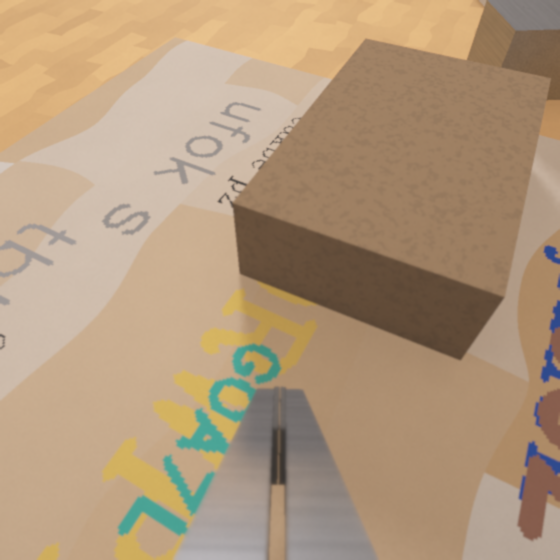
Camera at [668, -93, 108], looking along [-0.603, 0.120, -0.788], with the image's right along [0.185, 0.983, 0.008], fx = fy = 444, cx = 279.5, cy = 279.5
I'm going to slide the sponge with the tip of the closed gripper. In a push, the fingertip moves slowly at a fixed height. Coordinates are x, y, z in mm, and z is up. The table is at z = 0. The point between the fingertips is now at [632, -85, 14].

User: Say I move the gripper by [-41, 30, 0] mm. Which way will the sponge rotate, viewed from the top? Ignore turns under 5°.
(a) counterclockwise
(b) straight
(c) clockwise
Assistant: b

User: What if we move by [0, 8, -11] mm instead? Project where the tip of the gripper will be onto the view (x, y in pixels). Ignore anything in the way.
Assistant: [314, 422]

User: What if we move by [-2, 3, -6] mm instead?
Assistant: [288, 411]
